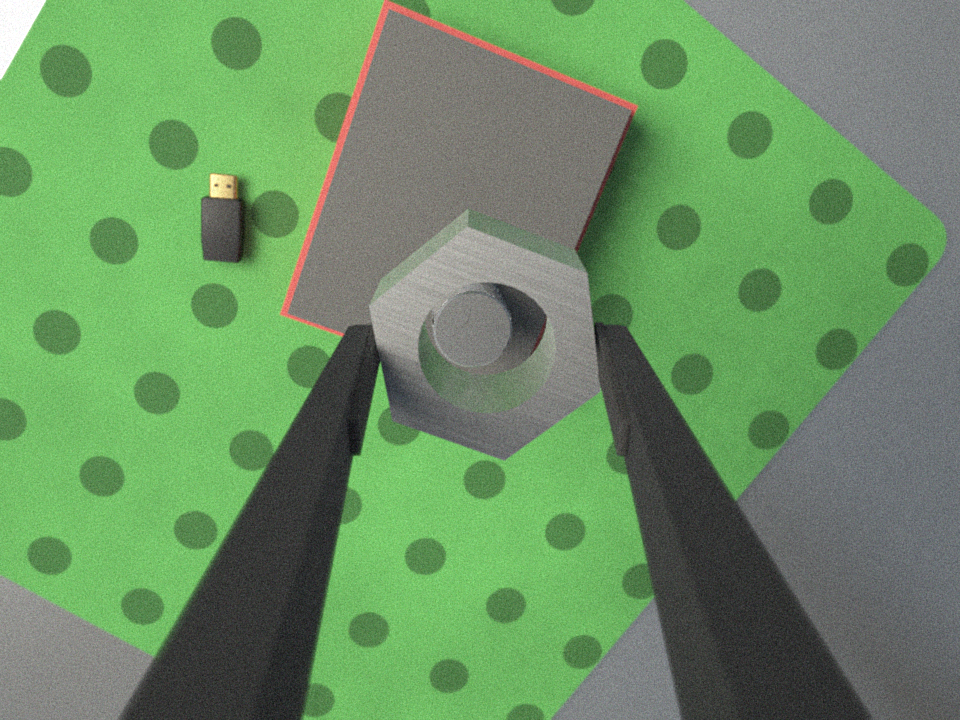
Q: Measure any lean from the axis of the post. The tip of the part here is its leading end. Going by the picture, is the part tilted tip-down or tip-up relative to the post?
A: tip-up
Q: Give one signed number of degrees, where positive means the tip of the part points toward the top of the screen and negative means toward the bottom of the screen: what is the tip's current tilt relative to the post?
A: 3.2
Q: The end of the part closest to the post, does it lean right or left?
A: It leans right.
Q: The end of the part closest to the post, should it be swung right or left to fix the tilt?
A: It should be swung left.
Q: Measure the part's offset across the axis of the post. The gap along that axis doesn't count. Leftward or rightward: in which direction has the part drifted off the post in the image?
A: Leftward
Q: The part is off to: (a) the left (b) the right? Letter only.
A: a
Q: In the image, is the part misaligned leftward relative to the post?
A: Yes
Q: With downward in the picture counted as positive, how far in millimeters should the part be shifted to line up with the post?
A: +17 mm
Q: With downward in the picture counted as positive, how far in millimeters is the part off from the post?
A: -17 mm
